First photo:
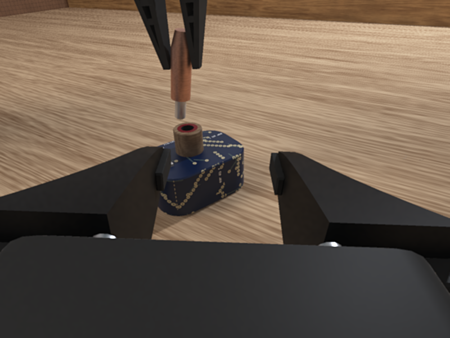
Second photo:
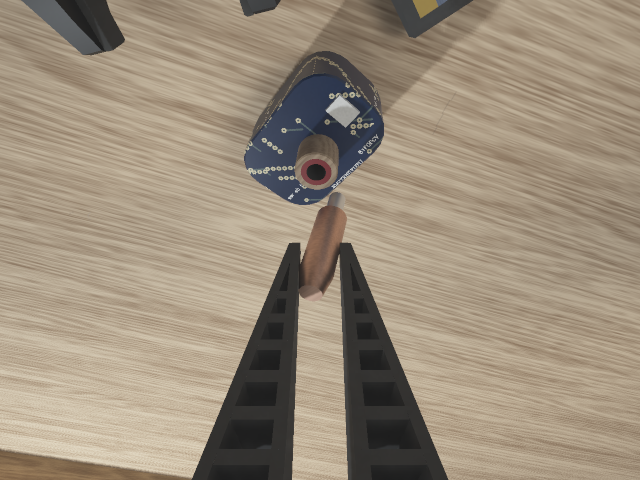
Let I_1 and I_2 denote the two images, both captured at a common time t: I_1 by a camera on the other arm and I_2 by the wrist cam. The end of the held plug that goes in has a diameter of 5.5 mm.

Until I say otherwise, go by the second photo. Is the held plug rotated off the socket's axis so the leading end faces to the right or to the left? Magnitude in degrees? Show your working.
Leading end at (337, 197)
30 mm back along its center line: (319, 260)
If it were straight, that would be at (335, 263)
The difference has a component of 15.4 px to the left
At about 3.61 px/mm, that's 15.4 / 3.61 = 4.3 mm
Its back end leans asin(4.3 / 30) = 8° that way, so its leading end points to the right
So: right, 8°
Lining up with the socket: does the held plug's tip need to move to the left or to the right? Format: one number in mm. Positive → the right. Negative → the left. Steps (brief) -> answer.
Leading end at (337, 197), socket at (316, 172)
Gap along the axis ≈ 0.4 mm
Pushed straight in, it lands at (337, 196)
Its miss has a component of 23.3 px to the right
Scale that way ≈ 3.05 px/mm
Offset = 23.3 / 3.05 = 7.6 mm
So: -7.6
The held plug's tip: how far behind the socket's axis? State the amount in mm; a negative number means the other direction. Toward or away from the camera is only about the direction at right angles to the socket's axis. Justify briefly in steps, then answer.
The second photo: leading end at (337, 197), socket at (316, 172)
The first photo: leading end at (180, 118), socket at (187, 128)
Let g be the gap along the axis, d the offset away from the second photo's camera, and s the offset to the right in the second photo
s ≈ 7.6 mm
In the second photo it looks 7.3 mm out along the axis: 0.55 g + 0.83 d - 0.05 s = 7.3
In the first photo it looks 5.3 mm out along the axis: 0.9 g + 0.39 d + 0.18 s = 5.3
Solving: g = 0.5 mm, d = 8.9 mm
So: 8.9
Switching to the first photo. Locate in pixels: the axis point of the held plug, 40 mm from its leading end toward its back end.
(182, 34)
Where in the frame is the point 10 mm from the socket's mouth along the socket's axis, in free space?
(185, 108)
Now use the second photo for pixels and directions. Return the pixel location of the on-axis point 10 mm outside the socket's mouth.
(314, 190)
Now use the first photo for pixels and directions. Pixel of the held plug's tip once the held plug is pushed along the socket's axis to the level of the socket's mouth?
(180, 118)
